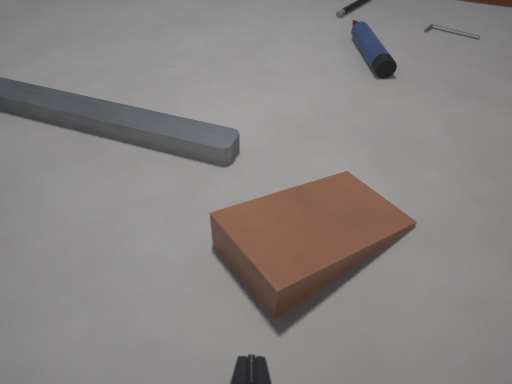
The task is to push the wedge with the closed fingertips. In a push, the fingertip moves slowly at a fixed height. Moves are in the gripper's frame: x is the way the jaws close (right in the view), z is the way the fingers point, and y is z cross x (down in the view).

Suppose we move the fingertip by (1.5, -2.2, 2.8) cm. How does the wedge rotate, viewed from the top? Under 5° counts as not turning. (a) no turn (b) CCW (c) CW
a
